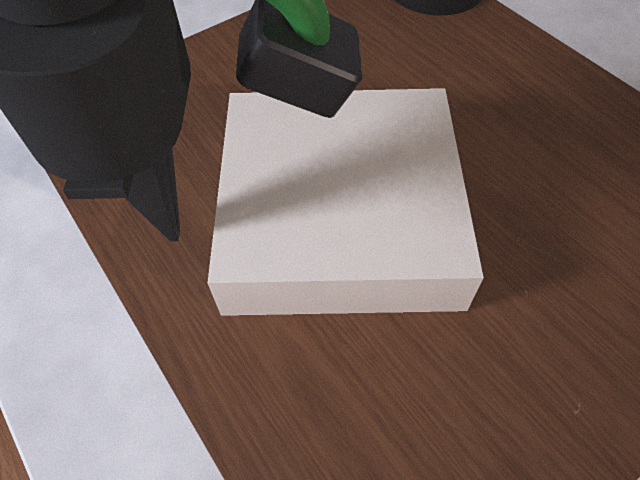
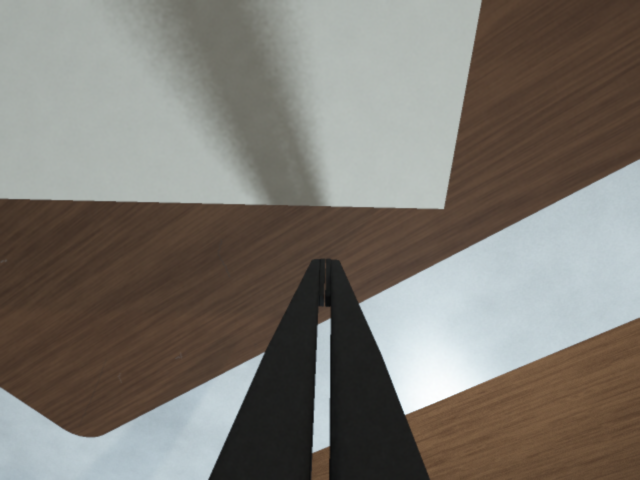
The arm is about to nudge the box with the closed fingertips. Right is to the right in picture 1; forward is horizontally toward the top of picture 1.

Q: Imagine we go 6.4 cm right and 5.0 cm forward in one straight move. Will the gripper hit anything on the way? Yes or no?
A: Yes
